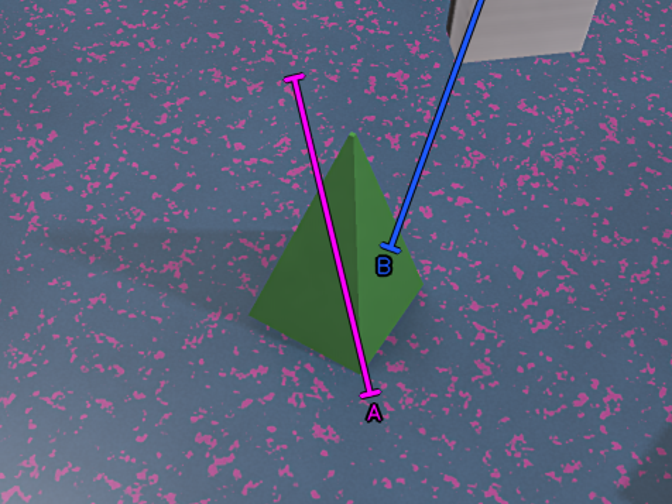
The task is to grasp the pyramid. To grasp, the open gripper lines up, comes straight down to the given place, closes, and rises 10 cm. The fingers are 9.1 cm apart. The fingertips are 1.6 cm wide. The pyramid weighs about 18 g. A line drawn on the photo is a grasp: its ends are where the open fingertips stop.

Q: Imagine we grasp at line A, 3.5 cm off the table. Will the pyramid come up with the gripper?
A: Yes.
